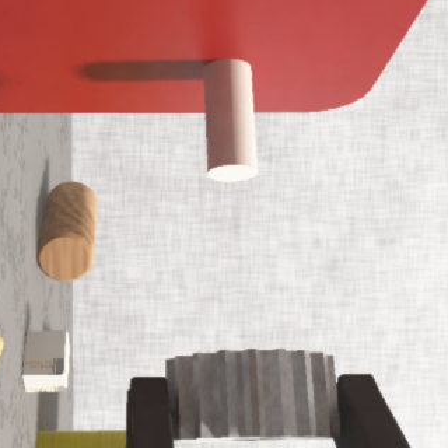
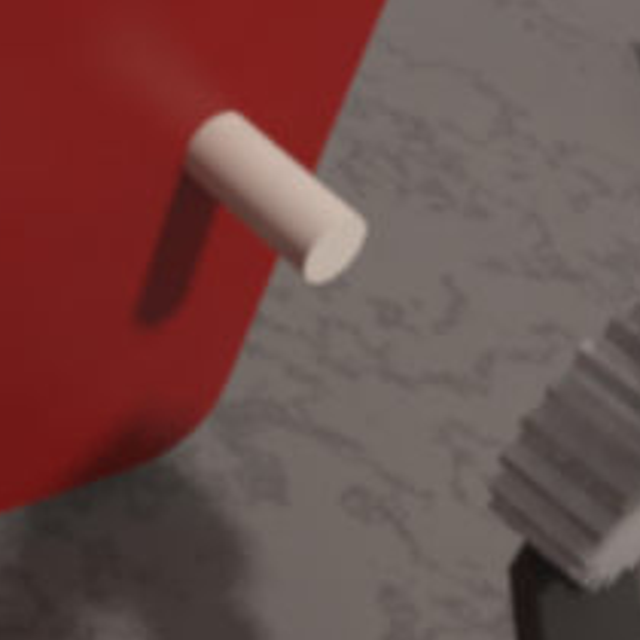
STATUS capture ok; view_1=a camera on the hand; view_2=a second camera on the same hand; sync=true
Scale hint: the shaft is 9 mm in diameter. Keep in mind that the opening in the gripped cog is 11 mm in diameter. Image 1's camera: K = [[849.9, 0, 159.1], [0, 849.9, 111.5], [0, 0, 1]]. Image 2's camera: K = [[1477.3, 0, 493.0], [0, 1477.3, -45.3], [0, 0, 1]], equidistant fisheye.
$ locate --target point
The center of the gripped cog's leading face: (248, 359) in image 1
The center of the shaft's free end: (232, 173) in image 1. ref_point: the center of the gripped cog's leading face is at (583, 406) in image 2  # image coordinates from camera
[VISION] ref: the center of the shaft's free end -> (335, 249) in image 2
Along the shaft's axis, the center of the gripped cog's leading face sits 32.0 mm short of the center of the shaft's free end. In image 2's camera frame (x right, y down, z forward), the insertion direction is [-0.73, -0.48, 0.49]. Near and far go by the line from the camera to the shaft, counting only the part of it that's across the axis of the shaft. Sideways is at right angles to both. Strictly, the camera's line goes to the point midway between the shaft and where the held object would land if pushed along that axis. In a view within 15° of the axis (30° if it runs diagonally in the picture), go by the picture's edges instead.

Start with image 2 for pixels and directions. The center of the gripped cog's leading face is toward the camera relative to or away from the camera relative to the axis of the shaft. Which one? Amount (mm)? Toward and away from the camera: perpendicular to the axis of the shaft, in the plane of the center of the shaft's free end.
2.8 mm away
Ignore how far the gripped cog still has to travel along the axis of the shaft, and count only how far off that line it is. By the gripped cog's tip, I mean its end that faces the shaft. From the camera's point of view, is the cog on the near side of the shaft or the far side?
The far side.
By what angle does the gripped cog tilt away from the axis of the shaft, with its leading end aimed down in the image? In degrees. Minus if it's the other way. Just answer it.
0
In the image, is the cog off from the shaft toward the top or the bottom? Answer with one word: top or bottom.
top
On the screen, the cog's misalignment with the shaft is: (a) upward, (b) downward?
(a) upward
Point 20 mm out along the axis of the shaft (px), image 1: (238, 284)
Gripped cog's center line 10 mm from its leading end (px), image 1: (252, 422)
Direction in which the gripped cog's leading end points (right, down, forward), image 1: [-0.02, -0.92, 0.39]
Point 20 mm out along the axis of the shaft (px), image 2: (467, 360)
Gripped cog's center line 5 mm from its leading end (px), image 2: (620, 435)
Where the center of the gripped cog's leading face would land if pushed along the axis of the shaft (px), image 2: (366, 231)
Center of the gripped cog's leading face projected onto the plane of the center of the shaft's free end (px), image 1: (238, 181)
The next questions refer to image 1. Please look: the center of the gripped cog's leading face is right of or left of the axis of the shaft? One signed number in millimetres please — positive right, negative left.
1.1
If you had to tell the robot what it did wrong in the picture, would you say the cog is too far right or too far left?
I'd say it's too far right.
